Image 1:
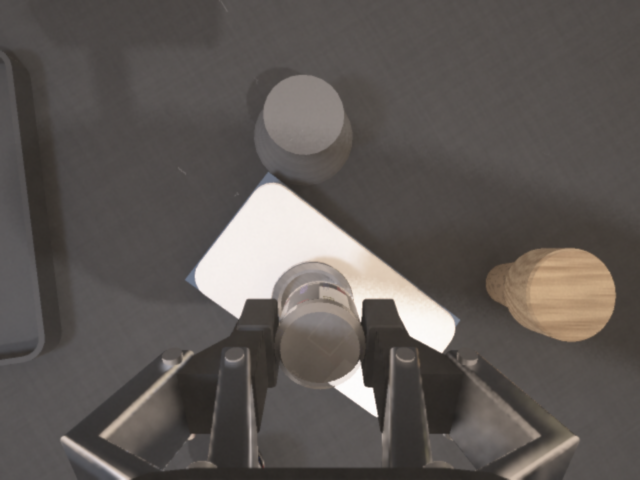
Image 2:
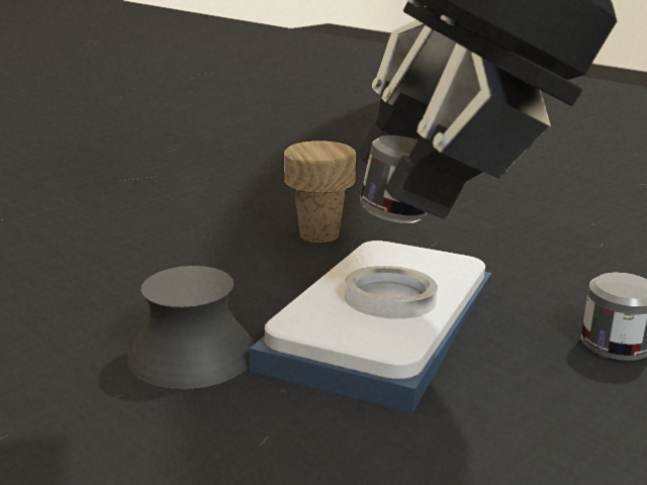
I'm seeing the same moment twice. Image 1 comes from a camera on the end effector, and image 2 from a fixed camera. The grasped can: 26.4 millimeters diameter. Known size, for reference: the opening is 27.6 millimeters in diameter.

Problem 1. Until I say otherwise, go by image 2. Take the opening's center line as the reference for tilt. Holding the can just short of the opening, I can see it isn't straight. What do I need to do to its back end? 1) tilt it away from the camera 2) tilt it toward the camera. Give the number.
1
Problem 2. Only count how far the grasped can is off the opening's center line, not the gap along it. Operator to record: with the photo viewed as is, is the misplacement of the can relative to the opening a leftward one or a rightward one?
Leftward
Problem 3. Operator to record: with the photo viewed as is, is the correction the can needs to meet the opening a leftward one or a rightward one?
Rightward
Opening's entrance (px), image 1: x=312, y=304
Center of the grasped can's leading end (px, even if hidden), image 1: x=319, y=315
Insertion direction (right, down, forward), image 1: [-0.11, -0.02, 0.99]
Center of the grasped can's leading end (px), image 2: x=391, y=211
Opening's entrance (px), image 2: x=391, y=282
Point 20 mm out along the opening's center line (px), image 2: x=394, y=234
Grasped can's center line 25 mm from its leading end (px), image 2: x=407, y=150
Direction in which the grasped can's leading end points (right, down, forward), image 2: [-0.19, 0.90, 0.40]
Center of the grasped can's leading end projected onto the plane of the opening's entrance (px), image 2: x=386, y=282
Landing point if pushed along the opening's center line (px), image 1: x=312, y=299
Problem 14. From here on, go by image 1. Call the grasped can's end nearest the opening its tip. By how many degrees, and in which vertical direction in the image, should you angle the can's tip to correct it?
8° down
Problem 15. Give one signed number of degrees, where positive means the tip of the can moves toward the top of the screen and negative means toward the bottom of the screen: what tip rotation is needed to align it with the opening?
-8
